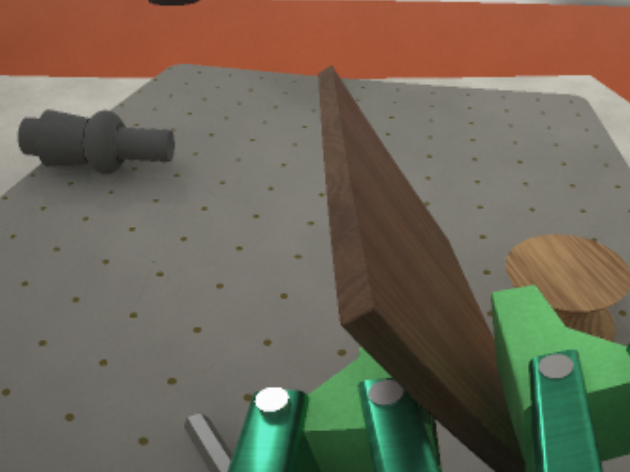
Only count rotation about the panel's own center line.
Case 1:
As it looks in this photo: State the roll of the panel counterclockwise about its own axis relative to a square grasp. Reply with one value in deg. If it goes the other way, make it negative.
23

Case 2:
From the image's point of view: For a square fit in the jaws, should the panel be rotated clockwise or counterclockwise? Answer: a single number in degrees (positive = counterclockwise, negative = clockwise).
-23

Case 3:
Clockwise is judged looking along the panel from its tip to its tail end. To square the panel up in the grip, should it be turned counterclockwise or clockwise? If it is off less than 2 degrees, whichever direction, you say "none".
counterclockwise
